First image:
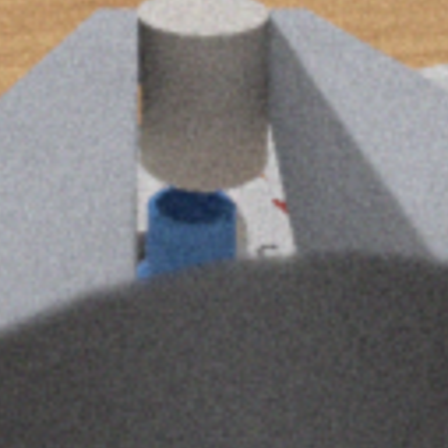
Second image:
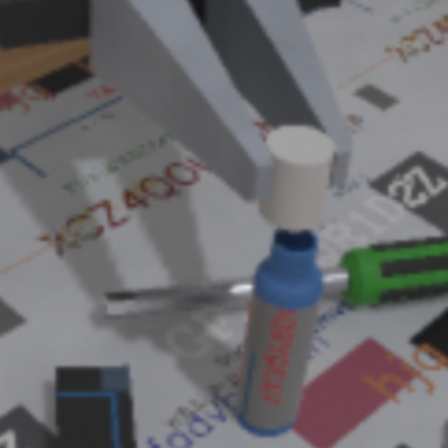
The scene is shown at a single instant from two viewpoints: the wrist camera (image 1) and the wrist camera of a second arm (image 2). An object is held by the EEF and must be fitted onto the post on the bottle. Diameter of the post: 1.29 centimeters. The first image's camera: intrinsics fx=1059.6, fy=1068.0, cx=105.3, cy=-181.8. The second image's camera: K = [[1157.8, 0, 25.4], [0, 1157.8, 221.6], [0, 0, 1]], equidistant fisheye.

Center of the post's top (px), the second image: [295, 239]
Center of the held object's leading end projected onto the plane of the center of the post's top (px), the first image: [202, 214]
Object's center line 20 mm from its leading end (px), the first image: [202, 23]
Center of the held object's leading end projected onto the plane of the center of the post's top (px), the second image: [287, 233]
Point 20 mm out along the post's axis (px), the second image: [305, 181]
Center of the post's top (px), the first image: [191, 204]
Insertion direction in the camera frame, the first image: [0.01, 0.99, 0.14]

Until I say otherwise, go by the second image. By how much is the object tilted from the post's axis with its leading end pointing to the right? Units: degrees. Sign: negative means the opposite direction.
0
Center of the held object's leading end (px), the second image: [290, 210]
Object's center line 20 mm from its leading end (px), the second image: [299, 149]
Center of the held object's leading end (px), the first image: [203, 160]

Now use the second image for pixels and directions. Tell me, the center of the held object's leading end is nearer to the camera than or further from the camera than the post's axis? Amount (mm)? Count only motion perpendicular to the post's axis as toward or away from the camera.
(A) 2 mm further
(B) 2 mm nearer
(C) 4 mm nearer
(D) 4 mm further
A

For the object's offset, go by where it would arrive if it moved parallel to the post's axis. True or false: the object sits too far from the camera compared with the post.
True
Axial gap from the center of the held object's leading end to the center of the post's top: 8 mm

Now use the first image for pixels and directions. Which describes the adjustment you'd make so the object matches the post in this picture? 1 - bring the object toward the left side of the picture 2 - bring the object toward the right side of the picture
1

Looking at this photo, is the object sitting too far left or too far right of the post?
It's sitting too far right.
